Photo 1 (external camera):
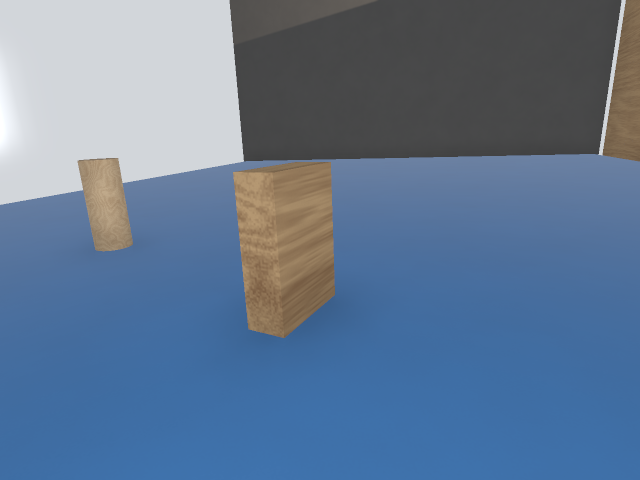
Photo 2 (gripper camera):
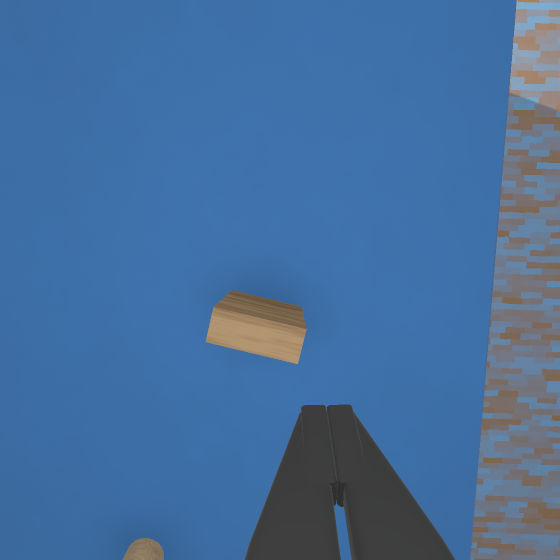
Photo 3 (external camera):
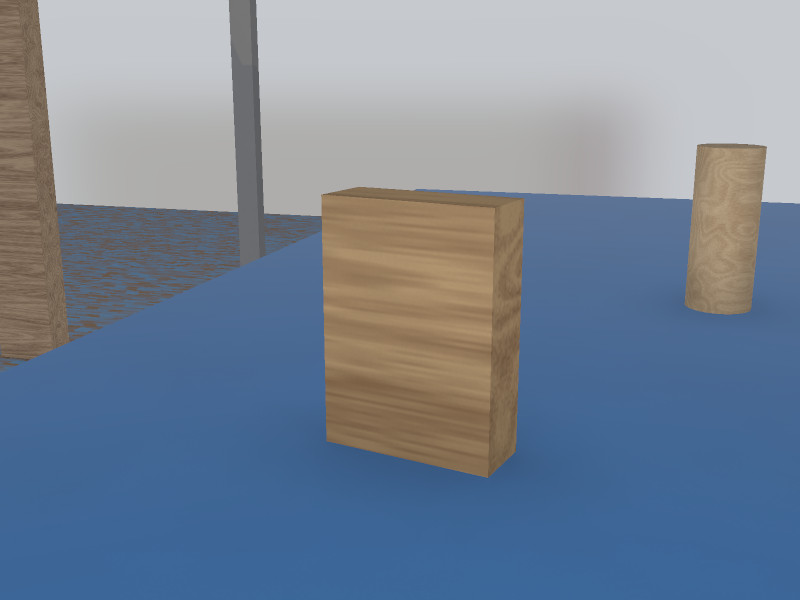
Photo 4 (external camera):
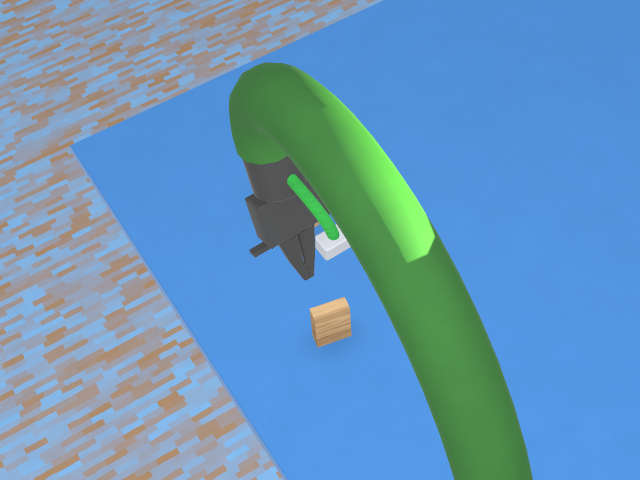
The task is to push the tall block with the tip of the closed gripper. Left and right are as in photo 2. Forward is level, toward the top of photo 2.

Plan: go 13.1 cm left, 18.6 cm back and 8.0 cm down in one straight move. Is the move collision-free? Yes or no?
Yes
